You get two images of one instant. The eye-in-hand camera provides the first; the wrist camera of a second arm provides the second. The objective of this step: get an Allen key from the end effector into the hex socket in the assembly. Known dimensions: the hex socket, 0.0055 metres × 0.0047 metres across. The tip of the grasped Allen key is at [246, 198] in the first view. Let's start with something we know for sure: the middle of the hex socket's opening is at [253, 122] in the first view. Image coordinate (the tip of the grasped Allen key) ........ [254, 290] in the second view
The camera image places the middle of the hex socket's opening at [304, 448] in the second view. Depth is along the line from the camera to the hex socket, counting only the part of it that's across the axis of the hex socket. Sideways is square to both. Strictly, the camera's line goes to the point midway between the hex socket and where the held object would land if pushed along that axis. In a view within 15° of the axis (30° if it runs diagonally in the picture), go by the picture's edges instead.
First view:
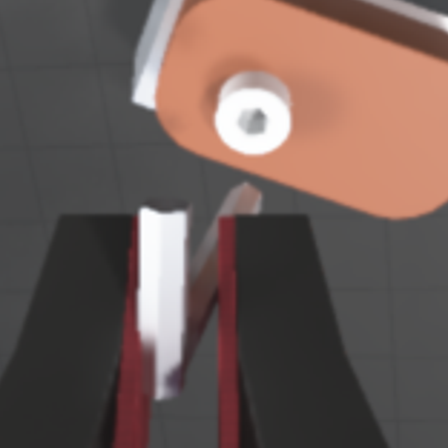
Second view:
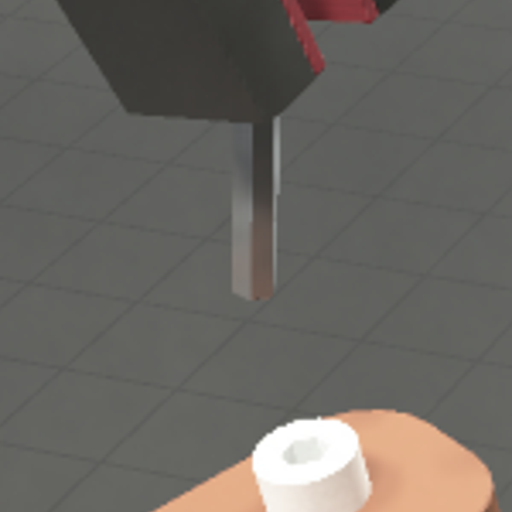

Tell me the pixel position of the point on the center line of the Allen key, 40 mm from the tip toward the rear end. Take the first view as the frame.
[176, 336]
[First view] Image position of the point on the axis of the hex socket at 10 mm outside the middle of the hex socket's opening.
[250, 157]
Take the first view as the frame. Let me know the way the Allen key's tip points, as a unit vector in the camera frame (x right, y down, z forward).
[0.20, -0.27, 0.94]
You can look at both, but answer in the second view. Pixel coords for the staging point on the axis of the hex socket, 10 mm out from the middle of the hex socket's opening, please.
[280, 371]
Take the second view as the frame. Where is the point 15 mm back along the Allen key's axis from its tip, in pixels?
[255, 163]
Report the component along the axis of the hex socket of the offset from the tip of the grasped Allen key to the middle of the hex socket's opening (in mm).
20.1 mm
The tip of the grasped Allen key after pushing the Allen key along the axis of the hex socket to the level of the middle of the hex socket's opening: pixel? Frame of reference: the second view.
[302, 447]
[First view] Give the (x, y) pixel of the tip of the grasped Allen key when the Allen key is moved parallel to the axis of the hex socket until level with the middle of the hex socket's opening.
[252, 124]
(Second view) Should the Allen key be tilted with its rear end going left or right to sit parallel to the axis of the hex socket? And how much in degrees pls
left, 14.1°
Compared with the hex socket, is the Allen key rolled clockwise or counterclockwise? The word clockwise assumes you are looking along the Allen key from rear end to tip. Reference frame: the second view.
counterclockwise
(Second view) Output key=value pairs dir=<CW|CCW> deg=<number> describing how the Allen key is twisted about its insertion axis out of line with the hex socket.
dir=CCW deg=19.5
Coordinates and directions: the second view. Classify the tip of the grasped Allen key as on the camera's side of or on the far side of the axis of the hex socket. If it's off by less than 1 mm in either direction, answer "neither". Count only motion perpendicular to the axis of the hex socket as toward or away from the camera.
neither
